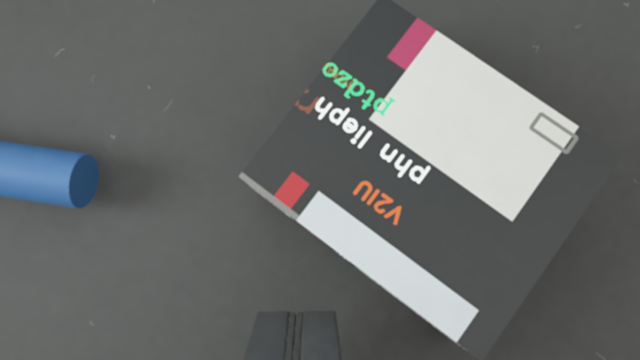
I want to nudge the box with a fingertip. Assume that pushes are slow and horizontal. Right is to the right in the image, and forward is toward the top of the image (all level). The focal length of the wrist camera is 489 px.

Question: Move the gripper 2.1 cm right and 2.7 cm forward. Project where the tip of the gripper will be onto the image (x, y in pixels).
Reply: (375, 235)

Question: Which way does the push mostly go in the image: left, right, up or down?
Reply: up

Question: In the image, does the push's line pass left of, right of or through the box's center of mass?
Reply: Through it

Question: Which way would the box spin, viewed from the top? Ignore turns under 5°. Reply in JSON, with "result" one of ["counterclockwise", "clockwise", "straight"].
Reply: {"result": "straight"}

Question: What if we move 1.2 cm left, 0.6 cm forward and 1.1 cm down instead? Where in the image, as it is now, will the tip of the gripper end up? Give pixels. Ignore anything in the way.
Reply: (259, 313)

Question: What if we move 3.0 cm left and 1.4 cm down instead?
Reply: (198, 332)
